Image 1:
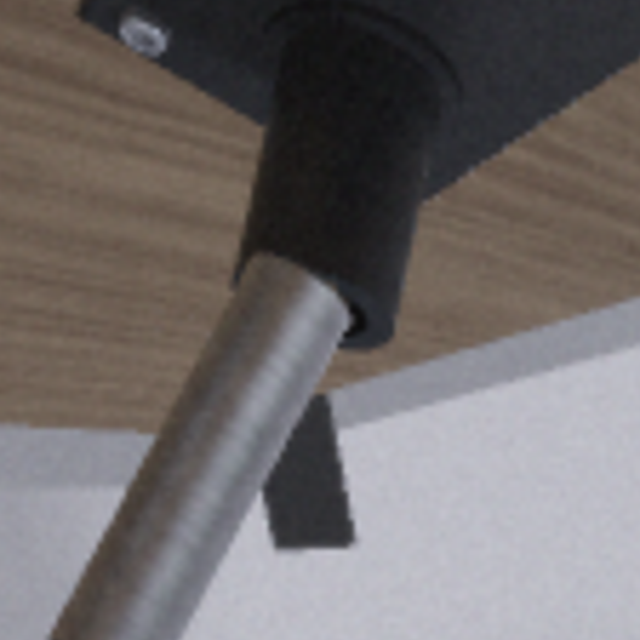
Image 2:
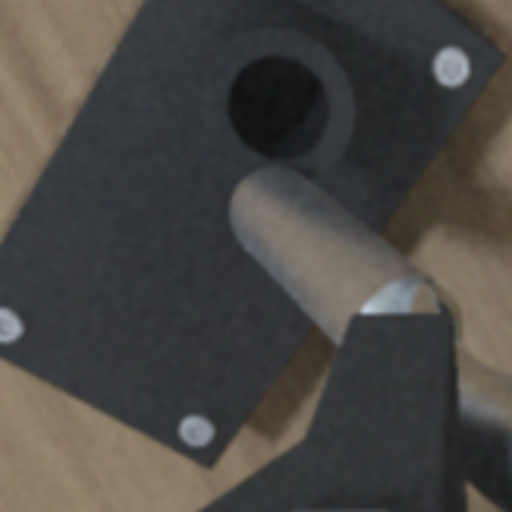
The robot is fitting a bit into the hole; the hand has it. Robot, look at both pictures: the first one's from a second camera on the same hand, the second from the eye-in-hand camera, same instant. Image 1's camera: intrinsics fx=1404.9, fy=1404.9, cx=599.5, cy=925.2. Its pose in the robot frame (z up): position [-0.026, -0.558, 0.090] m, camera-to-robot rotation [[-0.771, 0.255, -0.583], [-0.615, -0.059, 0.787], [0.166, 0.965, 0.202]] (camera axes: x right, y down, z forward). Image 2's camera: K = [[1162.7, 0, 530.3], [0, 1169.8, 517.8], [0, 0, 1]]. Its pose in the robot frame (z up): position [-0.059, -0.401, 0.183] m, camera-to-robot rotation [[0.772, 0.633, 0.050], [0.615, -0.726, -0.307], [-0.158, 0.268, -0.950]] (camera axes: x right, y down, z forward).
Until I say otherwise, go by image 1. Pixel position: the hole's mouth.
[314, 309]
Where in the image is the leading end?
[306, 281]
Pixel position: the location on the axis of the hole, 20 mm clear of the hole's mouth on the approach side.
[273, 498]
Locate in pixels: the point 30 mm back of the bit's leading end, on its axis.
[156, 562]
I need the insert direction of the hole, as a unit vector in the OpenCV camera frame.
[0.19, -0.98, 0.07]
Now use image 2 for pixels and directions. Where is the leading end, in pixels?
[272, 210]
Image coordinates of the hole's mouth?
[279, 109]
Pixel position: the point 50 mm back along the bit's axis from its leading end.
[451, 374]
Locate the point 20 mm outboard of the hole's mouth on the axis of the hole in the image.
[282, 156]
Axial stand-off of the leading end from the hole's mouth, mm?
2.5 mm
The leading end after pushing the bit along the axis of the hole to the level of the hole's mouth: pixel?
[272, 203]
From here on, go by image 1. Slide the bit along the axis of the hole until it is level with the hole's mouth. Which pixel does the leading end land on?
[311, 256]
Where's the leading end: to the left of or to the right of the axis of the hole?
left
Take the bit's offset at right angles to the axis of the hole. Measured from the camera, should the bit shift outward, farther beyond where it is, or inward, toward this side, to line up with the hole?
Outward
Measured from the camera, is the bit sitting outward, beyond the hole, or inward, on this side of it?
Inward
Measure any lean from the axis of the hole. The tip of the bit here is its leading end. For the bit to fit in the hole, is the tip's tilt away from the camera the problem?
No
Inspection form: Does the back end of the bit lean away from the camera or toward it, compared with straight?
The back end leans 5° away from the camera.
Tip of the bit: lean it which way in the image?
Left
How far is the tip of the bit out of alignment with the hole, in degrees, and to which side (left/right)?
15 degrees, right
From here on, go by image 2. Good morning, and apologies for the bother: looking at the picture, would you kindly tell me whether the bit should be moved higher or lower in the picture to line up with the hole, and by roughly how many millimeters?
Higher, by 10.4 mm
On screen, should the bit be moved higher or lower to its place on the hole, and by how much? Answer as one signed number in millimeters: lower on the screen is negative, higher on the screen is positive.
+10.4 mm
